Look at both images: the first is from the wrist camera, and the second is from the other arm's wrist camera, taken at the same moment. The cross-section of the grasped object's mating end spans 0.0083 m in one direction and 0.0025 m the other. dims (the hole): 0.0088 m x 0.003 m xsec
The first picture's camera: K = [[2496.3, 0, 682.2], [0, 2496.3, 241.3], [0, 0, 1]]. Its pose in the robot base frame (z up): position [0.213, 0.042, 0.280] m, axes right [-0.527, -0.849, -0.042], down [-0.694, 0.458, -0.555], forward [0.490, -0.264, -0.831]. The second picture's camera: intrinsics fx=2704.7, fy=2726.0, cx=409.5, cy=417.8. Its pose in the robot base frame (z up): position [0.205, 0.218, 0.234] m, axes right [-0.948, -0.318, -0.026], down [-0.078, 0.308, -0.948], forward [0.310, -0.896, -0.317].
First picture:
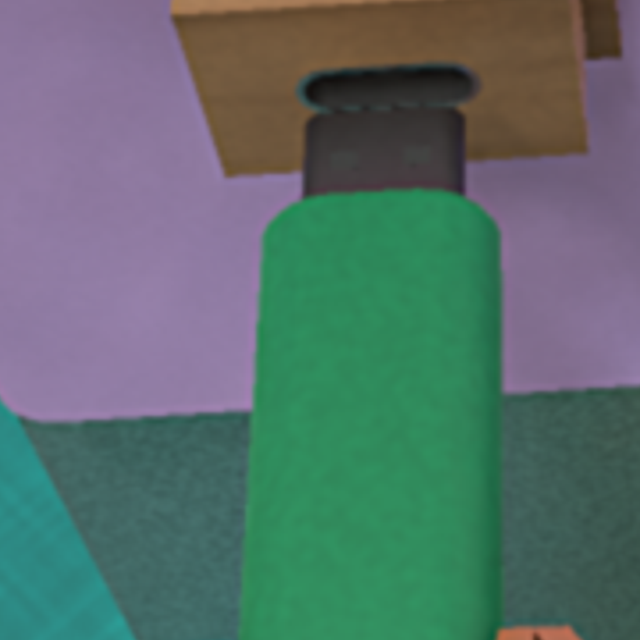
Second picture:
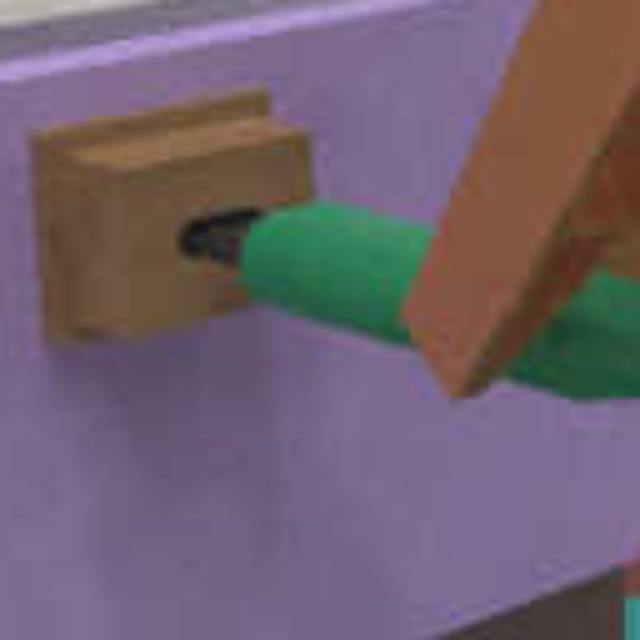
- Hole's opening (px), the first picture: (388, 87)
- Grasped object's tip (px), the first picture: (385, 119)
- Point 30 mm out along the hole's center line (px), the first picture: (377, 615)
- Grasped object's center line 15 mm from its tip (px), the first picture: (379, 370)
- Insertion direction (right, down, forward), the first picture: [-0.05, -0.83, 0.56]
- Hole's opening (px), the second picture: (224, 232)
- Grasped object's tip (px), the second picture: (238, 237)
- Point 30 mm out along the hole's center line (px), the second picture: (474, 301)
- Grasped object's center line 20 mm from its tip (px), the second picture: (401, 283)
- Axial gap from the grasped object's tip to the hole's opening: 2.1 mm
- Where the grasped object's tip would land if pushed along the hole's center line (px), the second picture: (223, 233)
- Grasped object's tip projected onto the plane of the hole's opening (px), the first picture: (386, 87)
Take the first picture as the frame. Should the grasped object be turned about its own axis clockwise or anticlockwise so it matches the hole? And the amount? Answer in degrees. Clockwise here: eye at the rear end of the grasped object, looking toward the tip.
0°
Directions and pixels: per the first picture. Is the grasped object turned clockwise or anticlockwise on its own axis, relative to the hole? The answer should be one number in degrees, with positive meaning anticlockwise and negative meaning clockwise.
0
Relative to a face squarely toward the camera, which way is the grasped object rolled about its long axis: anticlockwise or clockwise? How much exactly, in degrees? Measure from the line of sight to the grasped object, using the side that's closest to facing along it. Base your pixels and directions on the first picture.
9° anticlockwise
